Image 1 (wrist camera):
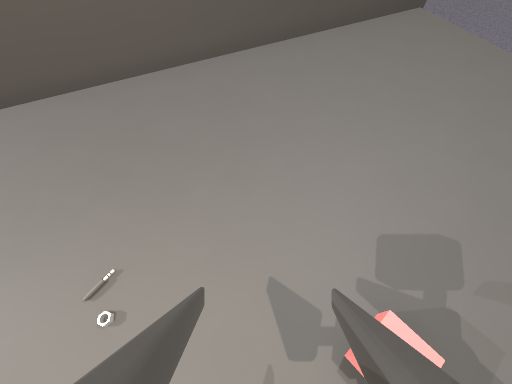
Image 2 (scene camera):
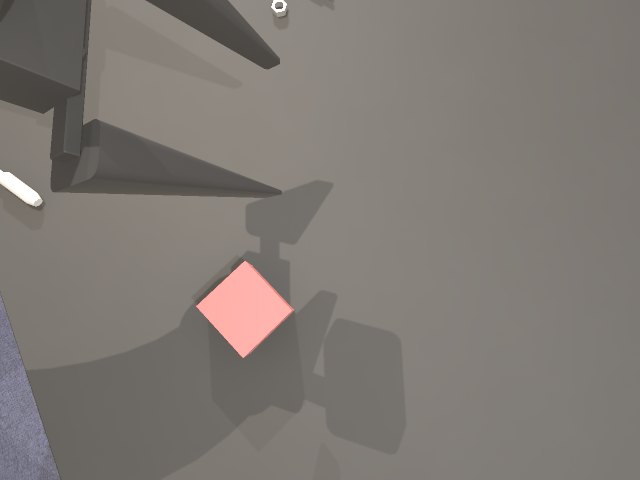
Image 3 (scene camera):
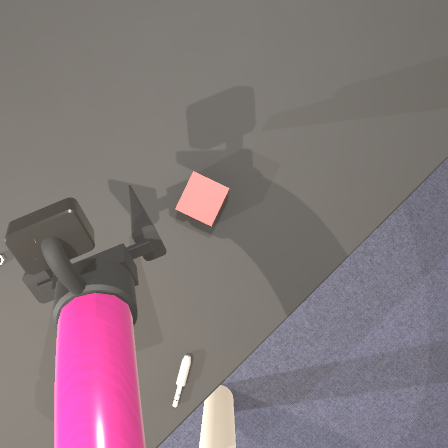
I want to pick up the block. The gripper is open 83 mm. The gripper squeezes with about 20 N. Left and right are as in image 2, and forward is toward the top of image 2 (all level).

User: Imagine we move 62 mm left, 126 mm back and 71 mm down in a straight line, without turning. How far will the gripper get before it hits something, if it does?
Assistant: All the way
